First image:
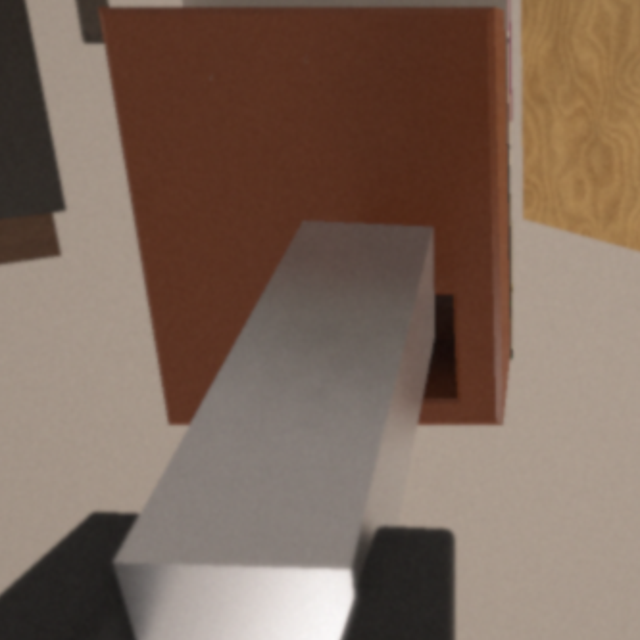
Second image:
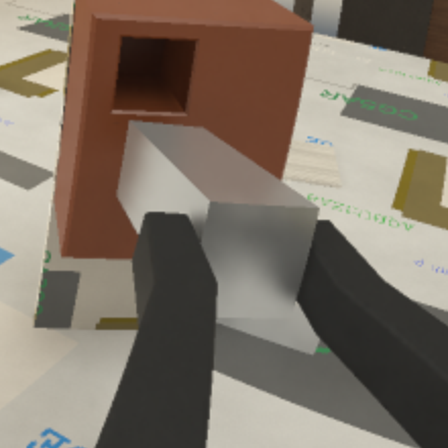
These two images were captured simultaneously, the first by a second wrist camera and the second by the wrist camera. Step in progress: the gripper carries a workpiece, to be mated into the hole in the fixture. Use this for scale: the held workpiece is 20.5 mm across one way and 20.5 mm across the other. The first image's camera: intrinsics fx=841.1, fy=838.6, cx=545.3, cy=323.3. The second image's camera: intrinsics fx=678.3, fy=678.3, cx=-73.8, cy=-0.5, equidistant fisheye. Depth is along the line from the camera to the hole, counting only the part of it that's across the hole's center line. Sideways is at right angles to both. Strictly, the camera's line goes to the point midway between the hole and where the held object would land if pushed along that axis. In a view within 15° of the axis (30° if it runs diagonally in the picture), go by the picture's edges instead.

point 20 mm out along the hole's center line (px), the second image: (171, 103)
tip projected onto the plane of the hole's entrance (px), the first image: (388, 255)
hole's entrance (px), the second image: (155, 76)
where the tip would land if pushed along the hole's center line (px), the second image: (148, 137)
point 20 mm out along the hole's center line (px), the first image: (379, 392)
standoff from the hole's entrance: 15.6 mm
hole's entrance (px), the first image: (399, 349)
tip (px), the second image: (160, 162)
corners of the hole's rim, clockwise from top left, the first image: (338, 295), (453, 295), (457, 400), (347, 400)

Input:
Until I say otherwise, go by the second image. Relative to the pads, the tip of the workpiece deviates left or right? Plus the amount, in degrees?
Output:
right, 1.3°
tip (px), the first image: (371, 280)
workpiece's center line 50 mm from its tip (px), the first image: (299, 490)
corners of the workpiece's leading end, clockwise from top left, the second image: (129, 120), (203, 127), (189, 201), (116, 195)

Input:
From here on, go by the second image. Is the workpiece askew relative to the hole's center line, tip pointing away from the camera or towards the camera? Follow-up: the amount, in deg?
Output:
away, 10.5°
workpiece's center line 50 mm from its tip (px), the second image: (217, 224)

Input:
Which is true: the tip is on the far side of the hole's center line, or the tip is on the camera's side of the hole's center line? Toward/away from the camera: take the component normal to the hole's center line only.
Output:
far side

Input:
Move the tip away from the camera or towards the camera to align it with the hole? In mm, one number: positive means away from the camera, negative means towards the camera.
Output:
-15.6

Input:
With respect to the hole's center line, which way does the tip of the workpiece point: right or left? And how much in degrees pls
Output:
left, 6.4°

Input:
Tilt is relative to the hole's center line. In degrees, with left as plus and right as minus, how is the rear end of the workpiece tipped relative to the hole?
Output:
-6.4°

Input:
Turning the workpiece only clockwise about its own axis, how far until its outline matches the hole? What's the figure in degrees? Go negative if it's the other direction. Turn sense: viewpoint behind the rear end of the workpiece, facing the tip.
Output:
-3.4

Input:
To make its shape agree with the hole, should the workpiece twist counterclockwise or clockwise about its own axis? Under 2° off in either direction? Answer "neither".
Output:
counterclockwise
